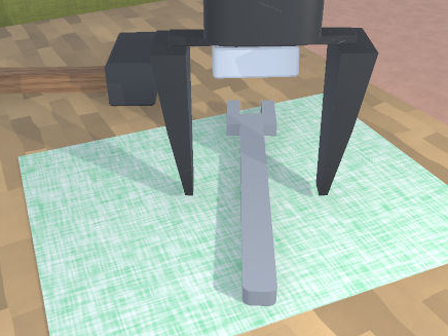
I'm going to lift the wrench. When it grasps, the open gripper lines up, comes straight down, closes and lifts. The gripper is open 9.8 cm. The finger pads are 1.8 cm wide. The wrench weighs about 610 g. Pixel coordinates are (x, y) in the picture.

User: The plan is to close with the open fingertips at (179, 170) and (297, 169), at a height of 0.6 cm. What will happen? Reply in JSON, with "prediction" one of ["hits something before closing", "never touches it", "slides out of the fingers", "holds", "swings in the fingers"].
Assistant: {"prediction": "holds"}
